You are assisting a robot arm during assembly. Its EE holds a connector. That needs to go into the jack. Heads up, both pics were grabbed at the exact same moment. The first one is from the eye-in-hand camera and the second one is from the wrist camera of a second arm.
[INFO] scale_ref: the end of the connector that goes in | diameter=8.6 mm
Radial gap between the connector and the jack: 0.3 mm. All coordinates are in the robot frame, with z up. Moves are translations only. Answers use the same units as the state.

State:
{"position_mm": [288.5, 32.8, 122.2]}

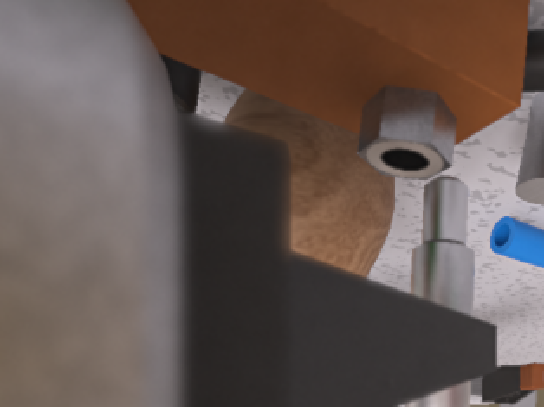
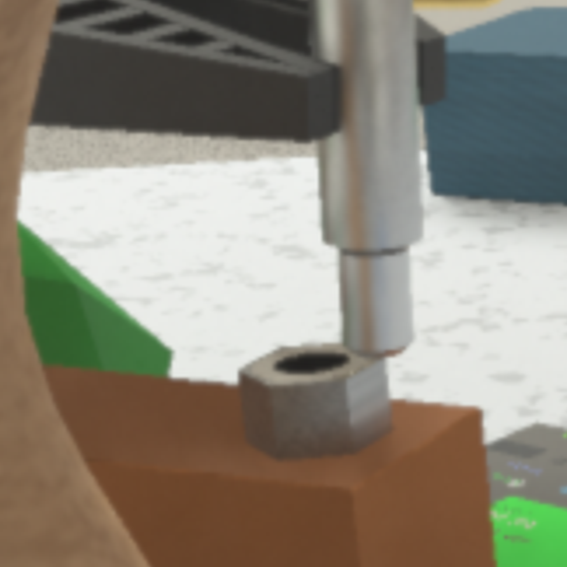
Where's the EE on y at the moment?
32.8
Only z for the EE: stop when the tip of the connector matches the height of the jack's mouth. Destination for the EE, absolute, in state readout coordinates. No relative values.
[288.5, 32.8, 120.4]
